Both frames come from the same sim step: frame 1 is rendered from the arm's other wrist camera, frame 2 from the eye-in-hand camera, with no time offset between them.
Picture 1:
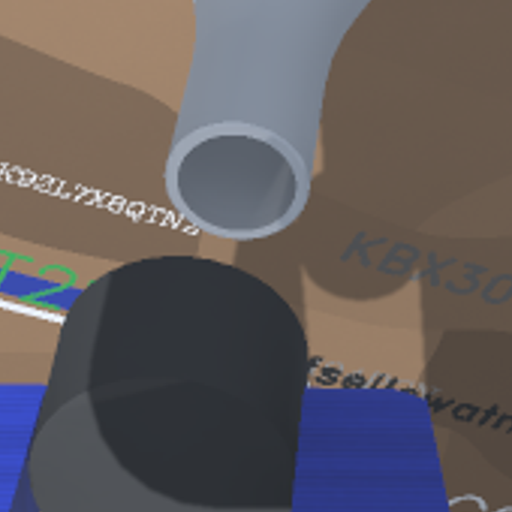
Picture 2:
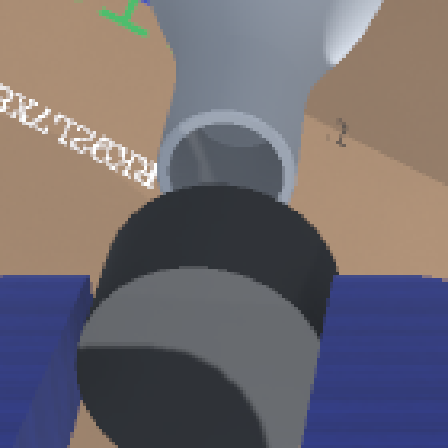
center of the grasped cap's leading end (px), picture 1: (184, 351)
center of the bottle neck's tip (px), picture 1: (236, 183)
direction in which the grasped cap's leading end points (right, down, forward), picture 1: [0.01, -0.48, 0.88]
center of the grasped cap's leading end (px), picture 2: (223, 286)
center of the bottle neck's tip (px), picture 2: (226, 174)
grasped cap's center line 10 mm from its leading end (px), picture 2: (204, 366)
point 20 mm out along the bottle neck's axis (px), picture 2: (201, 312)
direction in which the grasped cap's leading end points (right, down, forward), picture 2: [0.00, -0.52, 0.85]
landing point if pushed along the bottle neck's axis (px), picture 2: (242, 170)
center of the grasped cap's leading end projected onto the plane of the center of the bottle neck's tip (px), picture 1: (219, 186)

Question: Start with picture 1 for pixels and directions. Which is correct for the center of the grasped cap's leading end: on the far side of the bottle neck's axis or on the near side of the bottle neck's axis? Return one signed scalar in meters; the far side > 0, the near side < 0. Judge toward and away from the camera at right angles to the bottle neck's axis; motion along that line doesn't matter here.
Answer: 0.0006

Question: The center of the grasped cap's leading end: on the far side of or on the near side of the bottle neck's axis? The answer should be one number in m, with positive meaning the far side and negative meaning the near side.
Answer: 0.0006

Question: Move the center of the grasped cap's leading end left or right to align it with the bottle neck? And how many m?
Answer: 0.0012 m right

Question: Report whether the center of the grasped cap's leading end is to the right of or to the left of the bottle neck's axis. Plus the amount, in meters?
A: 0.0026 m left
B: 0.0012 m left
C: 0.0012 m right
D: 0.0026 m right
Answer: B

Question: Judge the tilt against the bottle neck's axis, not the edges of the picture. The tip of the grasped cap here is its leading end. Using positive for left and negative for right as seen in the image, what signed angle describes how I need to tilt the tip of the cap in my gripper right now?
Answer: -2°
